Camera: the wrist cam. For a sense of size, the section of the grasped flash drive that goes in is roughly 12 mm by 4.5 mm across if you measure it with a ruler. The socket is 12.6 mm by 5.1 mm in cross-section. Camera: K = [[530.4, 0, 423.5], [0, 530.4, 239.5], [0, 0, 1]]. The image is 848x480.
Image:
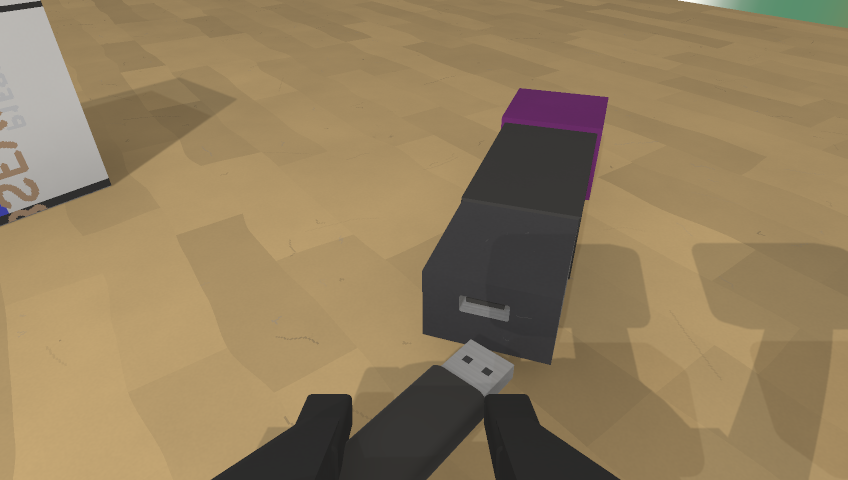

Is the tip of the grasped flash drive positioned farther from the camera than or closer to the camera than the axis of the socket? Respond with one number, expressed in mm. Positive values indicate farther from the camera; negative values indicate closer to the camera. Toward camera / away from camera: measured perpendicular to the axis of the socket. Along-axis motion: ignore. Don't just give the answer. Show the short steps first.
Tip at [491, 357], socket at [483, 308]
Gap along the axis ≈ 12.6 mm
Pushed straight in, it lands at [503, 321]
Its miss has a component of 5.5 px farther from the camera
Scale that way ≈ 3.01 px/mm
Offset = 5.5 / 3.01 = 1.8 mm
Answer: 1.8
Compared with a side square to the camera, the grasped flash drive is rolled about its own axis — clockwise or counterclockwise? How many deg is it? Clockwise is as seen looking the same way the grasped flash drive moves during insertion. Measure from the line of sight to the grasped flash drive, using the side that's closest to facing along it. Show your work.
Across its tip, its midline runs from [470, 345] to [514, 371]
Square to the camera, that would run from [473, 338] to [510, 378]
So it's rolled about 26° counterclockwise
Answer: Counterclockwise, 26°
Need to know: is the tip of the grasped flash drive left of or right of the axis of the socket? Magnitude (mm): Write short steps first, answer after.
Tip at [491, 357], socket at [483, 308]
Gap along the axis ≈ 12.6 mm
Pushed straight in, it lands at [503, 321]
Its miss has a component of 22.8 px right
Scale that way ≈ 4.15 px/mm
Offset = 22.8 / 4.15 = 5.5 mm
Answer: Right, 5.5 mm
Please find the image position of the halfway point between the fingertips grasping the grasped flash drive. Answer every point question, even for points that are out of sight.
[418, 409]
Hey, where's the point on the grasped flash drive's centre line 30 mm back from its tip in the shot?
[400, 446]
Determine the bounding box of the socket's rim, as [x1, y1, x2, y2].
[458, 295, 510, 322]
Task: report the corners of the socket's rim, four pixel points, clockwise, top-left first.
[459, 295], [510, 306], [508, 322], [458, 310]
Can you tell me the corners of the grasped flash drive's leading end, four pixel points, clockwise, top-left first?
[470, 338], [515, 364], [513, 378], [469, 352]
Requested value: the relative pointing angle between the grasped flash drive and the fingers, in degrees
46°
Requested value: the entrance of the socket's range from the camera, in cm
13.2 cm
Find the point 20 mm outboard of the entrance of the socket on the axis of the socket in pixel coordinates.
[461, 367]
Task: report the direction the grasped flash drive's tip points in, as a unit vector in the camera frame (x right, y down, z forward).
[0.66, -0.43, 0.62]
